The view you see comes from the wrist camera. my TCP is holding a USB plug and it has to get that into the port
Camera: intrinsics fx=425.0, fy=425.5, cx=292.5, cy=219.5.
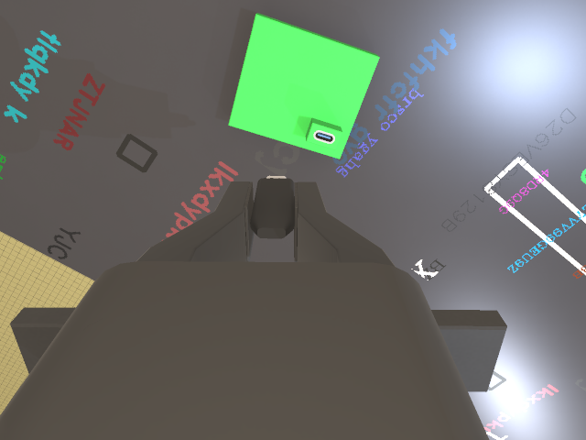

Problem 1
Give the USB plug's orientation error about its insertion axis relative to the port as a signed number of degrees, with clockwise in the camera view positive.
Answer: -17°
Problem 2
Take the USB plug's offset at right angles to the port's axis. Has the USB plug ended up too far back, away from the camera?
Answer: Yes
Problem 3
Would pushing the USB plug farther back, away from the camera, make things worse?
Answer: Yes
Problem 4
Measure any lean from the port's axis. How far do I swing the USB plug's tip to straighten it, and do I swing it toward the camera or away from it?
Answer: 2°, toward the camera
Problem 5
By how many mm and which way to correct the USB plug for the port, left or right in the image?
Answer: 23 mm right
